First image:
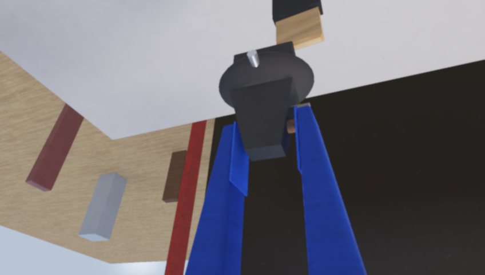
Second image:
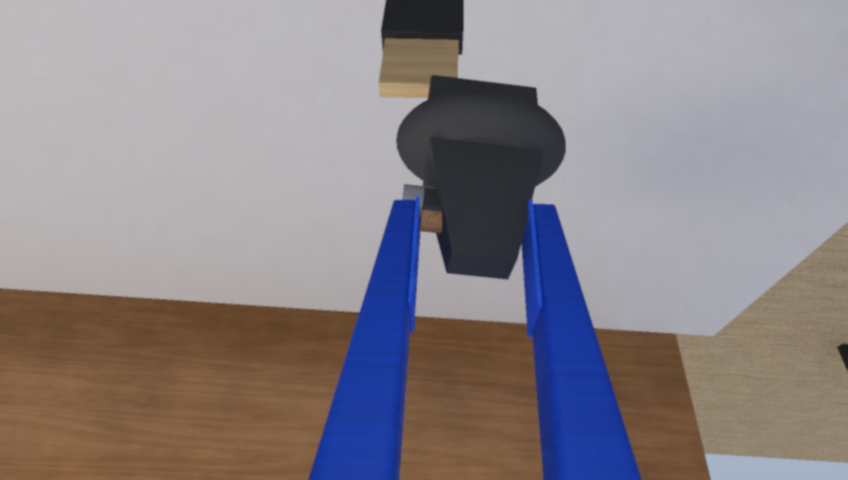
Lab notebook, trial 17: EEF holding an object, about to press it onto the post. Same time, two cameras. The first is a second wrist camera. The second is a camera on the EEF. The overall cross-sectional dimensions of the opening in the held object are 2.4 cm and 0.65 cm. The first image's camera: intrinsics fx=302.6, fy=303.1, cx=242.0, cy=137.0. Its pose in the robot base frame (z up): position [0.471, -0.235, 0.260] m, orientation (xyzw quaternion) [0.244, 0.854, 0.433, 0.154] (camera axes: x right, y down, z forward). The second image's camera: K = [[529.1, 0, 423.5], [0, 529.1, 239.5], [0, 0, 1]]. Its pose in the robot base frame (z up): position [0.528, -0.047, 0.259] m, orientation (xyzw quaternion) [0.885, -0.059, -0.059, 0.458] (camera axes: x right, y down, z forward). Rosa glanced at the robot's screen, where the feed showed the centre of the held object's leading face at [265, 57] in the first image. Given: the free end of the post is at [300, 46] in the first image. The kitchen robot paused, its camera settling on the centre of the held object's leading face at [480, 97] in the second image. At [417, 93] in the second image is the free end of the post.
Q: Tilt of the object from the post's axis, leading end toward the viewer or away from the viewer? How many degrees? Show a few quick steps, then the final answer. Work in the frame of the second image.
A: Leading end at [480, 97]
50 mm back along its center line: [480, 240]
If it were straight, that would be at [482, 240]
The difference has a component of 0.1 px toward the viewer
At about 2.49 px/mm, that's 0.1 / 2.49 = 0.0 mm
Its rear end leans asin(0.0 / 50) = 0° that way
Answer: 0°
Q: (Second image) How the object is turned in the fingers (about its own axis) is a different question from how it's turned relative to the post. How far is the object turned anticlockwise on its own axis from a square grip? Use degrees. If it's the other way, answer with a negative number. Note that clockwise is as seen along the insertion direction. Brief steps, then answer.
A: Across its leading end, its midline runs from [428, 91] to [531, 104]
Square in the fingers, that would run from [428, 96] to [532, 99]
So it's rolled about 6° clockwise
Answer: -6
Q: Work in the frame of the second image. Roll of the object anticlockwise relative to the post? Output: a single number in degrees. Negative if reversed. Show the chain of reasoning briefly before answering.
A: Across its leading end, its midline runs from [428, 91] to [531, 104]
Matched to the post, that would run from [428, 96] to [532, 99]
So it's rolled about 6° clockwise
Answer: -6
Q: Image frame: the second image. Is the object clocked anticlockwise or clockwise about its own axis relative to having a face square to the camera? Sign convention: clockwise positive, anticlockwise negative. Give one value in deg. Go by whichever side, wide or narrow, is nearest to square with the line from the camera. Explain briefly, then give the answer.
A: Across its leading end, its midline runs from [428, 91] to [531, 104]
Square to the camera, that would run from [428, 99] to [533, 96]
So it's rolled about 11° clockwise
Answer: 11
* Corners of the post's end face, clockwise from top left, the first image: [279, 50], [320, 37], [321, 41], [281, 54]
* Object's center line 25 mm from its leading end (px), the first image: [265, 93]
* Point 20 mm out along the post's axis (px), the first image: [302, 74]
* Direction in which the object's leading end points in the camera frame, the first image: [0.04, -0.81, 0.58]
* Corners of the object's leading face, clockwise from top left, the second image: [430, 73], [537, 86], [526, 120], [426, 108]
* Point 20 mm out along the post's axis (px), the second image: [413, 143]
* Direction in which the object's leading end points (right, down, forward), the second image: [0.06, -0.82, 0.57]
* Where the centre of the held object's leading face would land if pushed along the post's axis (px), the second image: [480, 96]
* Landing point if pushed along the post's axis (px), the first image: [265, 56]
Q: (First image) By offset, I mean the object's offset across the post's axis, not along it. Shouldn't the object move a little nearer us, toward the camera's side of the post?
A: Yes
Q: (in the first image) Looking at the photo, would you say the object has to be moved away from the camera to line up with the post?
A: No
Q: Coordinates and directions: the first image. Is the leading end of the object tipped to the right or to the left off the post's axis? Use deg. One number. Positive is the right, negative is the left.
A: 0
